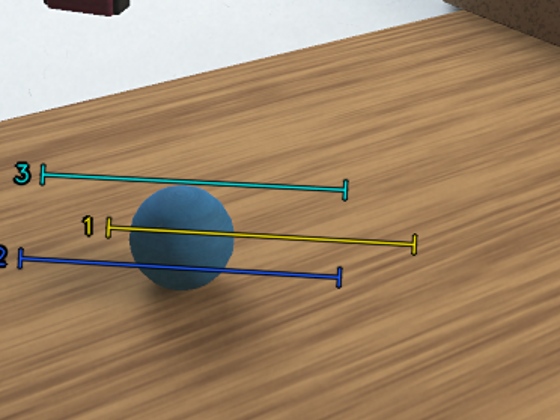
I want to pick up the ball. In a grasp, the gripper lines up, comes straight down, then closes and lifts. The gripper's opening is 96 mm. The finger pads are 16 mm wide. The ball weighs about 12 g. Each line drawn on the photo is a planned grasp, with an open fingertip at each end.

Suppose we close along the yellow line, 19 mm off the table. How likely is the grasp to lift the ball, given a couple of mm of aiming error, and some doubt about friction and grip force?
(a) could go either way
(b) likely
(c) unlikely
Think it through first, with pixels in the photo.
Open fingertips: (108, 227) and (414, 244)
Way in: clear.
The fingers overlap it by 14 mm from their tips.
Width at the pads: 32 mm
Once gripped, the pads press on it about 10° from head-on.
Weight: about 12 g
Center of mass: (181, 237), 0 mm horizontally from the middle of where it's gripped
The pads can hold that.
Answer: b
